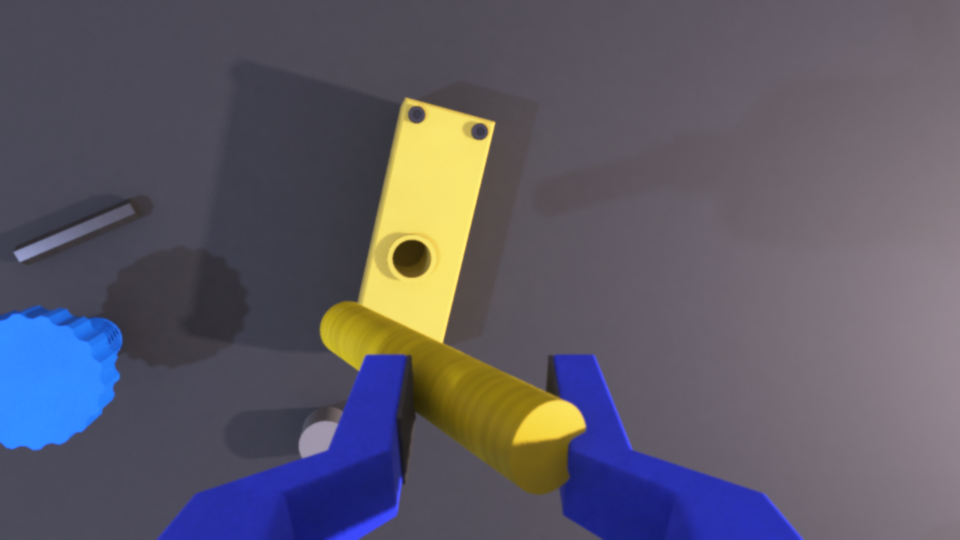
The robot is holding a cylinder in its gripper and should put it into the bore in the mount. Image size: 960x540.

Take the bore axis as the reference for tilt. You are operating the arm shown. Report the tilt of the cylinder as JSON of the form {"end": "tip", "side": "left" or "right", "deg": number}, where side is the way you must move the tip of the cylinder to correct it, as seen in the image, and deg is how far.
{"end": "tip", "side": "right", "deg": 22}
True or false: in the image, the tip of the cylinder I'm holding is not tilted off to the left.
False
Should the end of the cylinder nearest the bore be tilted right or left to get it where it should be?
right
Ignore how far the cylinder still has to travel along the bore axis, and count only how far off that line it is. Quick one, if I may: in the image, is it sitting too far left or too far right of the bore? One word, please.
left
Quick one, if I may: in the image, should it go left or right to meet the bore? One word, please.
right
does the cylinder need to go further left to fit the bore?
no
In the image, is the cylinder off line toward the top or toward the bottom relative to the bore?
Toward the bottom
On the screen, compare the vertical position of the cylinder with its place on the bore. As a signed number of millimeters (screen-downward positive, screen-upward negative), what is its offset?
+9.6 mm
